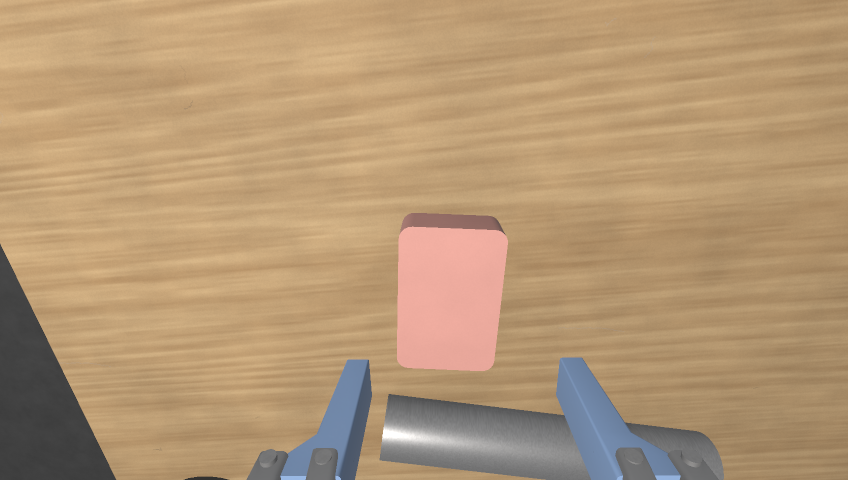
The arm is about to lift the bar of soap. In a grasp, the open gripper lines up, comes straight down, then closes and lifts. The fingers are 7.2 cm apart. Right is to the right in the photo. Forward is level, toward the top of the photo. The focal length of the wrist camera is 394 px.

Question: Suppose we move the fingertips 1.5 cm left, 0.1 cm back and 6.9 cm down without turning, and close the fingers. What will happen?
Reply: A finger hits the bar of soap on the way in.

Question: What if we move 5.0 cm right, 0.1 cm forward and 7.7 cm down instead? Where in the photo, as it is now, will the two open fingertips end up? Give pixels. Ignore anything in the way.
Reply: (478, 287) and (606, 285)
